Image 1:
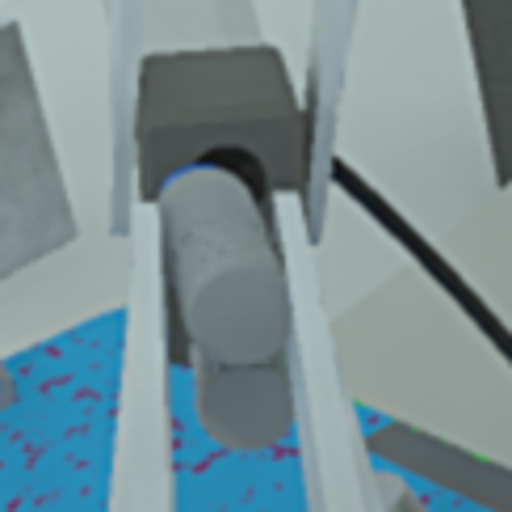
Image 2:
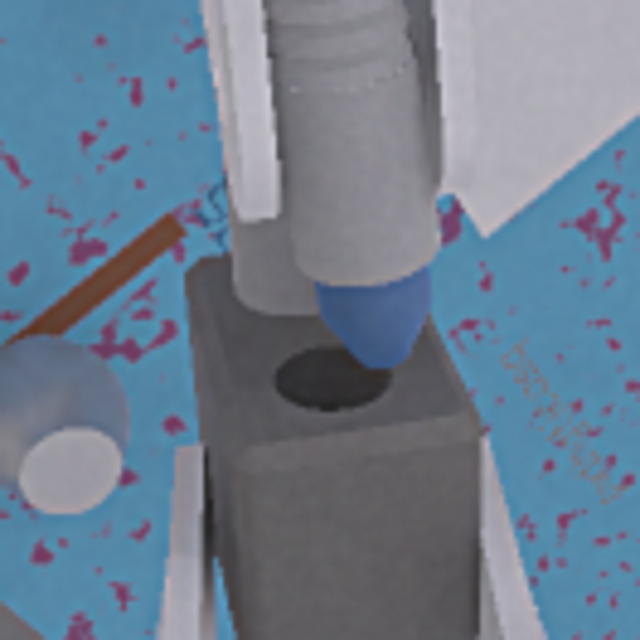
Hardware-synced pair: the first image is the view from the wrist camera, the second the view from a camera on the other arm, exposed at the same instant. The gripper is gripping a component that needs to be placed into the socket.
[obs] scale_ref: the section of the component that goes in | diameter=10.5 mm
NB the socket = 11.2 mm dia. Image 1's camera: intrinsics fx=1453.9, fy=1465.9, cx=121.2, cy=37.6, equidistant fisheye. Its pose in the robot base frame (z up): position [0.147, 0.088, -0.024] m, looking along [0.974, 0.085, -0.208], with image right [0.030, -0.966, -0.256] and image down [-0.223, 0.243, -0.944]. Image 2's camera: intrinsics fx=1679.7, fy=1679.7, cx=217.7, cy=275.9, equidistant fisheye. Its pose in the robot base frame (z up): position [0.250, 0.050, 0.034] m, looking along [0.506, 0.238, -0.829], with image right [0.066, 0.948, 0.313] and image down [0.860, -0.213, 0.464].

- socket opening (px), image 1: x=227, y=183
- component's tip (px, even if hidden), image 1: x=192, y=187
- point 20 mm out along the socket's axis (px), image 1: x=234, y=236
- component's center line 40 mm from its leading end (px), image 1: x=237, y=303
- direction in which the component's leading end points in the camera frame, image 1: [-0.08, -0.23, 0.97]
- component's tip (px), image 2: x=383, y=354
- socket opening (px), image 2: x=332, y=377
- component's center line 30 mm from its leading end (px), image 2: x=339, y=62
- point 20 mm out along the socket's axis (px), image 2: x=323, y=187
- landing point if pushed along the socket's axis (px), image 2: x=384, y=372
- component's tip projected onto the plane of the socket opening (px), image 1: x=192, y=182
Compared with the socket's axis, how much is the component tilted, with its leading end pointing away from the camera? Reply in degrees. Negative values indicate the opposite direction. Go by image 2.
1
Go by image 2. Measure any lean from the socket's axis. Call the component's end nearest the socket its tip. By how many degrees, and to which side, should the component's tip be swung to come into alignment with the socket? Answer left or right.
6 degrees, left
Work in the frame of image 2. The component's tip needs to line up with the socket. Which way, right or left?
left
